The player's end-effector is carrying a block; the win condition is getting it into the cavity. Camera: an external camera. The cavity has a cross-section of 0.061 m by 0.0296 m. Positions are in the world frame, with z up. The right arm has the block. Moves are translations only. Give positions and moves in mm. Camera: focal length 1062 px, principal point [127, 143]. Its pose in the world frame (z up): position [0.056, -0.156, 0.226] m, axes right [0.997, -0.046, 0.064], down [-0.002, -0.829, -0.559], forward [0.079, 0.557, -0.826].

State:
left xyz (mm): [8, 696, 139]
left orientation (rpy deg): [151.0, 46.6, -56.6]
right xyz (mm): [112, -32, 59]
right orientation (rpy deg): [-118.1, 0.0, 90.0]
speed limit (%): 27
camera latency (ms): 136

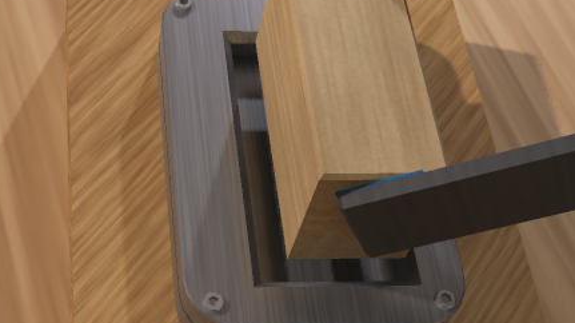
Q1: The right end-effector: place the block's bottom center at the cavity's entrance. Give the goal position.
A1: [110, -32, 58]

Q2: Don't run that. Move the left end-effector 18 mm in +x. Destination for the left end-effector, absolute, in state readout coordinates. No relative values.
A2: [26, 696, 139]
